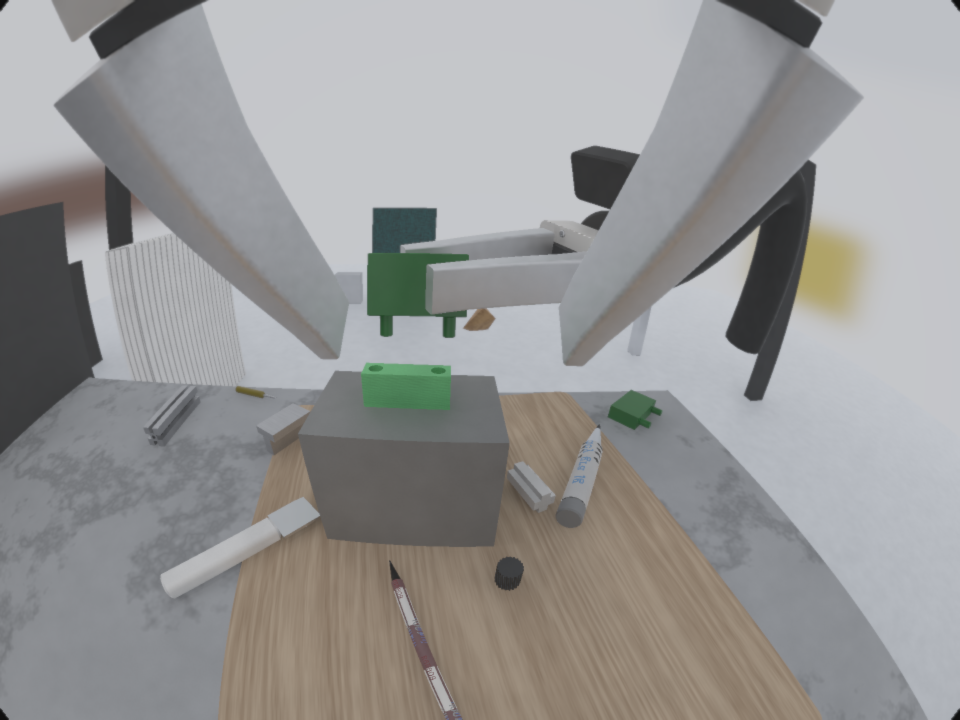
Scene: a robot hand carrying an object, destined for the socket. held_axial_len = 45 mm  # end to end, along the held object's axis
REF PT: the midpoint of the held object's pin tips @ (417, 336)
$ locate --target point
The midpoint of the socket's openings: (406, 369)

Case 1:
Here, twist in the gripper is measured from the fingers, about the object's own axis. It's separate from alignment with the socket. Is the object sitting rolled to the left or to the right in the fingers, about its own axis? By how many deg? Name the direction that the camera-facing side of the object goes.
Left, 29°

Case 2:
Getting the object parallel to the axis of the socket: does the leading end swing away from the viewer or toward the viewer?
Away

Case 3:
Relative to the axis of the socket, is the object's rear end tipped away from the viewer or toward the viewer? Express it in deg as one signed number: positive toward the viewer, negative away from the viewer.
-10

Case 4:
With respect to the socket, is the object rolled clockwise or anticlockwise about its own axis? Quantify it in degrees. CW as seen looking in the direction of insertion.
Clockwise, 1°

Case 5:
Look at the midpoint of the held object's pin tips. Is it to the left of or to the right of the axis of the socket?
Right

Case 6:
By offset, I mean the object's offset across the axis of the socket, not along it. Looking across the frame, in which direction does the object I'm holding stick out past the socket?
To the right.

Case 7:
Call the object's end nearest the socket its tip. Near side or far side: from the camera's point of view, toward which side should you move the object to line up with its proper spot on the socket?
Near side

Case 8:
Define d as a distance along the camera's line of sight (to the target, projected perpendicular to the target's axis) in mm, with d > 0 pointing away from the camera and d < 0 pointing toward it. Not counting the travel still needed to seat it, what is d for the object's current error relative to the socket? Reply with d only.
8

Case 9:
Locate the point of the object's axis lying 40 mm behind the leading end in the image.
(418, 262)

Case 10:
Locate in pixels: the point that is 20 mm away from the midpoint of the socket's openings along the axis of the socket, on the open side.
(406, 334)

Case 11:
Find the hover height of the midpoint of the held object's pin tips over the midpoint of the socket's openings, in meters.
0.016 m

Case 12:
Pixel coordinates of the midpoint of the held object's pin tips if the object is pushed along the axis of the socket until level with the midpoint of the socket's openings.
(417, 363)
